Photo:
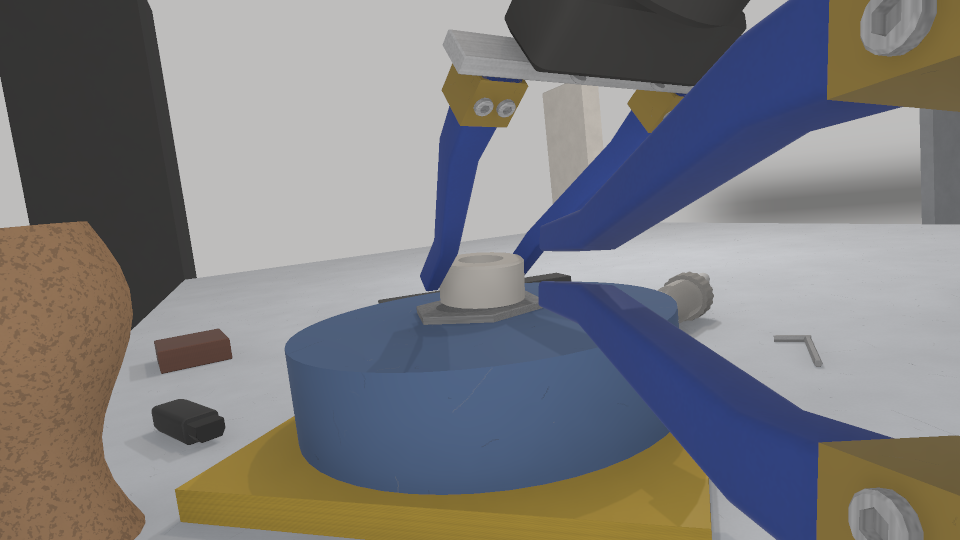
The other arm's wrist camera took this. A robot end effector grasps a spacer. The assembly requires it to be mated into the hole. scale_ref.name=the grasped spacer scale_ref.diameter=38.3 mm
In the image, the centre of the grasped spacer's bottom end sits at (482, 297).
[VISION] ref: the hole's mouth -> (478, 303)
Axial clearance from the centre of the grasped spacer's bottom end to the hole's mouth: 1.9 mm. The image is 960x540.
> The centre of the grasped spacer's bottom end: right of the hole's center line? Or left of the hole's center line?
right
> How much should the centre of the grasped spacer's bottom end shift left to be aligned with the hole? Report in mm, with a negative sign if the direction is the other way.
2.2
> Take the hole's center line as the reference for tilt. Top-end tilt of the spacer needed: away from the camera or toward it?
The top end needs tilting 4° away from the camera.
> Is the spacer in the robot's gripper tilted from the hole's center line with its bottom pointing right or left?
left
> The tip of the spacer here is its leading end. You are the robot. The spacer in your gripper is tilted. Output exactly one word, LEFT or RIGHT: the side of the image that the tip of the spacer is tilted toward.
LEFT
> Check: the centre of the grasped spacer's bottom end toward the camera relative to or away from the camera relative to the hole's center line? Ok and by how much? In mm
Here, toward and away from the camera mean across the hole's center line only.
Unclear from this view: somewhere between 0.0 mm and 11.0 mm away. I'd look again from closer, or from another side.
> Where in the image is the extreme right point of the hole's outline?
(520, 298)
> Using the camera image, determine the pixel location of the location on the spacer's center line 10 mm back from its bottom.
(481, 276)
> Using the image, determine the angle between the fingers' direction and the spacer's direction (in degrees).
45°
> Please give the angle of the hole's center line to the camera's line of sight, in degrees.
80°
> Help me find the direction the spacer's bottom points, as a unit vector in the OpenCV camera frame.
[0.05, 0.98, 0.19]
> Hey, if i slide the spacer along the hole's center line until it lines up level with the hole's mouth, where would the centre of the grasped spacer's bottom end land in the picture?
(483, 302)
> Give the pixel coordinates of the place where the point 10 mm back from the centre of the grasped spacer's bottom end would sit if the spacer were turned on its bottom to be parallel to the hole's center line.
(480, 276)
